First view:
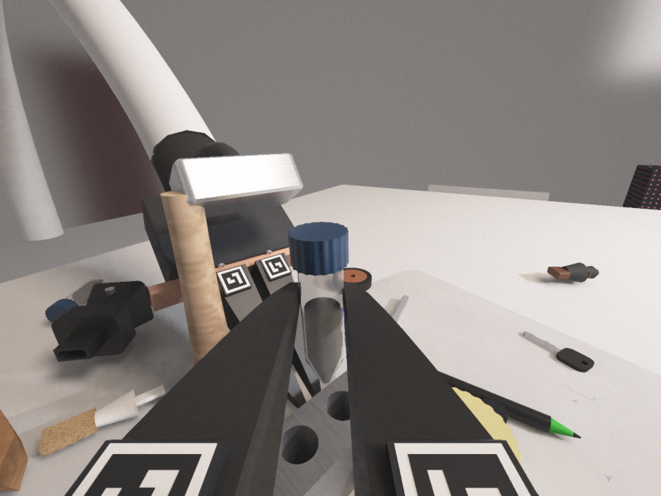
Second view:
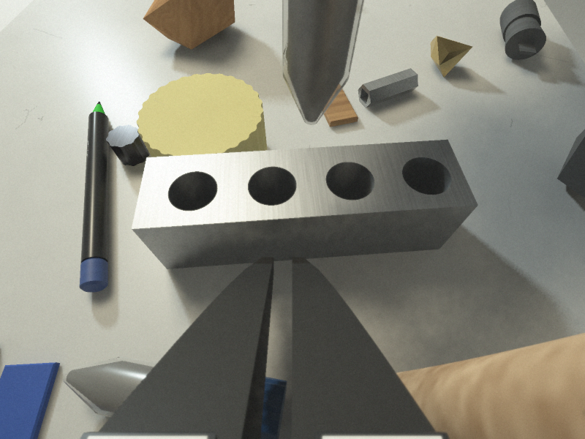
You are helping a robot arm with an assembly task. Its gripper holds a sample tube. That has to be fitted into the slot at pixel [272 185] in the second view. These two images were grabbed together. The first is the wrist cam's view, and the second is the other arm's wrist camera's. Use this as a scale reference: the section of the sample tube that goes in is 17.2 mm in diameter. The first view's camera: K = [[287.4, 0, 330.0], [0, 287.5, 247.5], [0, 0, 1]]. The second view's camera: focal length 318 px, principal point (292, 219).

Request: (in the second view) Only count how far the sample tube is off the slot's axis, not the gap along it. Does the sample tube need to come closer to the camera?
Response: Yes.
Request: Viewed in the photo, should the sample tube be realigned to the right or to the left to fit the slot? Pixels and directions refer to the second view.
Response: Left
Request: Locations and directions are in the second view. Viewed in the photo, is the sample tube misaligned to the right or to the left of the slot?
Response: Right
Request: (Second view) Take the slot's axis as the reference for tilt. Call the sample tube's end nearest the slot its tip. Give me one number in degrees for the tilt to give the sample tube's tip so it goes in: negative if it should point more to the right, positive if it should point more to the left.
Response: -2°
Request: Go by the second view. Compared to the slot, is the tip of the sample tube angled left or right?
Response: Left.
